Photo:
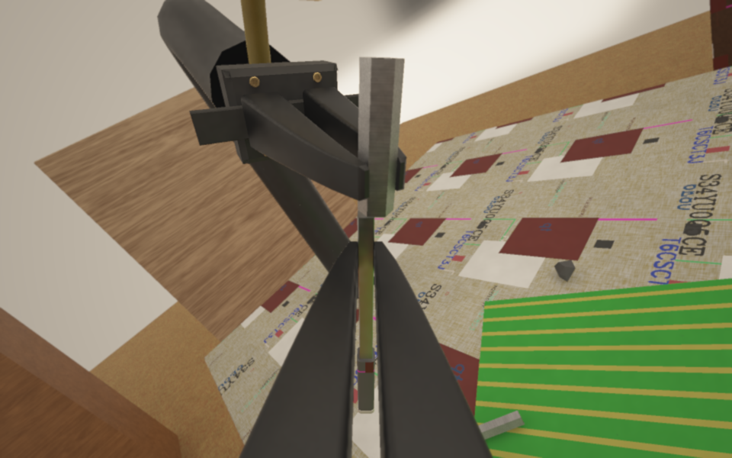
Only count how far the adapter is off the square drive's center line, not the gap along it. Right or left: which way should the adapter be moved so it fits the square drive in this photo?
left

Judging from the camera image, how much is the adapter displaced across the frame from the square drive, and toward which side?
3.5 mm toward the right

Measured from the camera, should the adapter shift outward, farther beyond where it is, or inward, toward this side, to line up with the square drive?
Outward

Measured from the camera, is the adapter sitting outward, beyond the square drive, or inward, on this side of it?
Inward
